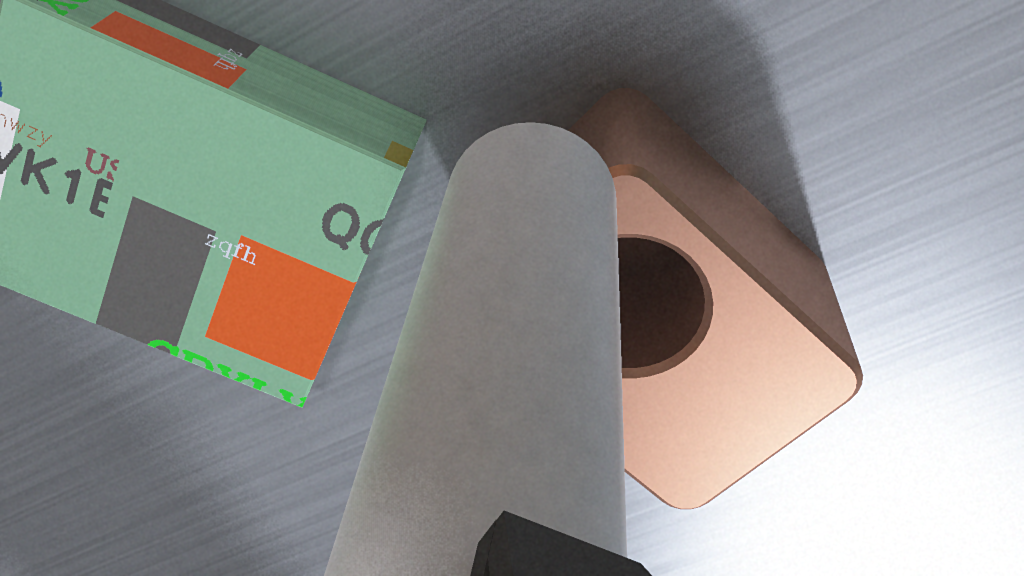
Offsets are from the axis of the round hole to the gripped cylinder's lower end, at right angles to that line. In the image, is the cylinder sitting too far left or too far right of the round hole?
Left
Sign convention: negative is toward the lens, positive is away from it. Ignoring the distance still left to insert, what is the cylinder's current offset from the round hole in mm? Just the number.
-25.4
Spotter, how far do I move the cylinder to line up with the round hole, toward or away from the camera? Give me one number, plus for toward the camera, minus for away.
-25.4 mm
